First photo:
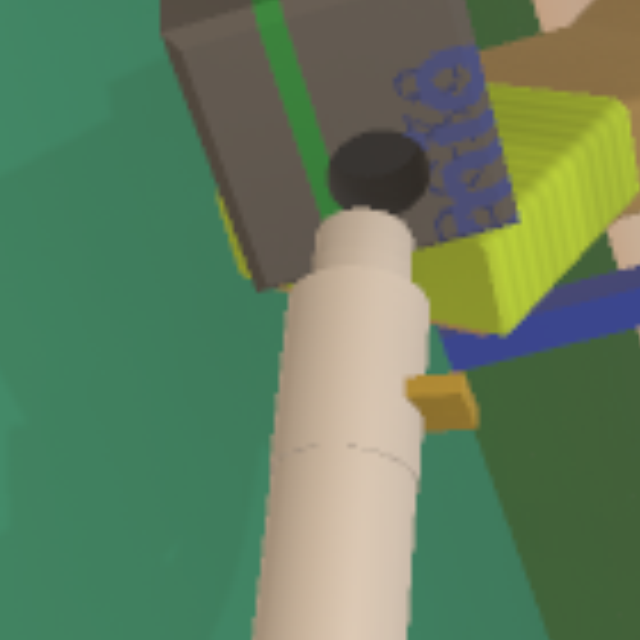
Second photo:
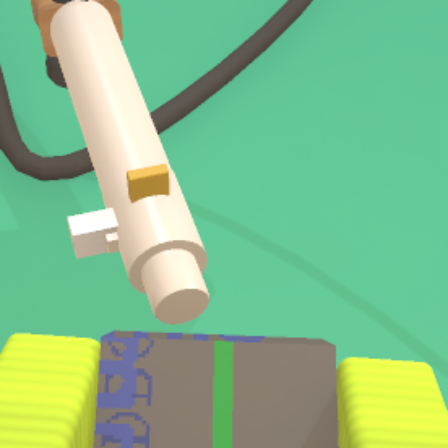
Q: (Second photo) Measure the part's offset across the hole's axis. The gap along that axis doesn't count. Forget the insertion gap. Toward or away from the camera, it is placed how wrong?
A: Too far away from the camera
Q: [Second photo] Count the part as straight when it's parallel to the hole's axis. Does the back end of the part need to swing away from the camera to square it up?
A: No
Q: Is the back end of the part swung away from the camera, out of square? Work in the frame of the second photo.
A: Yes
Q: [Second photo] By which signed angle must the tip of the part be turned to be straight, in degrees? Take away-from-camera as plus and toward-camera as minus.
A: +14°
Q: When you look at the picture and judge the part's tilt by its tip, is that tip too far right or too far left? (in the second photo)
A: The tip is too far right.
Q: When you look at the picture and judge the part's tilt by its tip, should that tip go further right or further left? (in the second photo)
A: The tip should go further left.
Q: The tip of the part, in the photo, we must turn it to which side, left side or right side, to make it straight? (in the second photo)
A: left
